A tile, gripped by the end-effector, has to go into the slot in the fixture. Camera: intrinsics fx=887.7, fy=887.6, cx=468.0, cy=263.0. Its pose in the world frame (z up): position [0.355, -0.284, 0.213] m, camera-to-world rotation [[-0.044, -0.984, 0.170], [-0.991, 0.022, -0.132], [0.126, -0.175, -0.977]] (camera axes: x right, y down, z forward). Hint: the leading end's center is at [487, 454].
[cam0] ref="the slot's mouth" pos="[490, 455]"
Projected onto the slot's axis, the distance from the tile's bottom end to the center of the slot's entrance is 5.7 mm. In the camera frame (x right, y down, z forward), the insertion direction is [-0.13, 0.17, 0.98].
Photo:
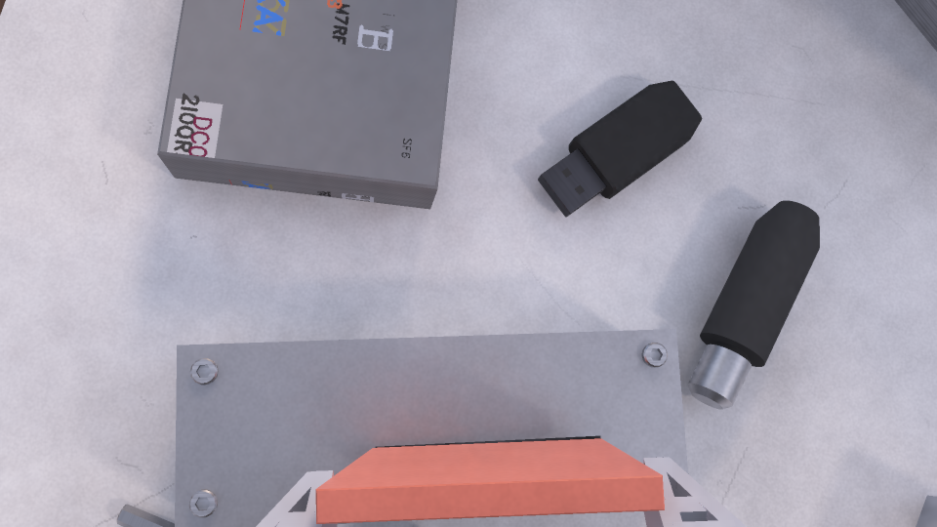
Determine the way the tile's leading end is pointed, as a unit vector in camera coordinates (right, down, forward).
[0.02, 0.12, 0.99]

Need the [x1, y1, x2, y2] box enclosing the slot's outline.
[375, 435, 602, 476]

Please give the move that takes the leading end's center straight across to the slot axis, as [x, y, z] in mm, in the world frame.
[-0.5, -1.5, 0.0]

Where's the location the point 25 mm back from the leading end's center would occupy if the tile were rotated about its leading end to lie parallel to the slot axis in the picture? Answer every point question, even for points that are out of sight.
[509, 459]

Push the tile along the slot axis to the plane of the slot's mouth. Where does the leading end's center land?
[483, 453]

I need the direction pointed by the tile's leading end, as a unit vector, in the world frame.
[0.05, -0.15, -0.99]

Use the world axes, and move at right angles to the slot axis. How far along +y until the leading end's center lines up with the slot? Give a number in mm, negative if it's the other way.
-1.5

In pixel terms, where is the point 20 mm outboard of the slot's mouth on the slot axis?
[507, 459]

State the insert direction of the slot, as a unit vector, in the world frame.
[0.00, 0.00, -1.00]

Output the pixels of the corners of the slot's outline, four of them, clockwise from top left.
[375, 446], [600, 435], [602, 464], [376, 476]

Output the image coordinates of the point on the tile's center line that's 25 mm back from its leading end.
[488, 468]

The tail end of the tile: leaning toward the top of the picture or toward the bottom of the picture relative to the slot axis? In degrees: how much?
down, 3 degrees

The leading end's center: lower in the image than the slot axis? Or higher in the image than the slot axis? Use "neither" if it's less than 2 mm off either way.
neither

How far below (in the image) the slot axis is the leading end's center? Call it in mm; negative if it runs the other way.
-0.4

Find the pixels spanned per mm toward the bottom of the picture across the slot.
5.0
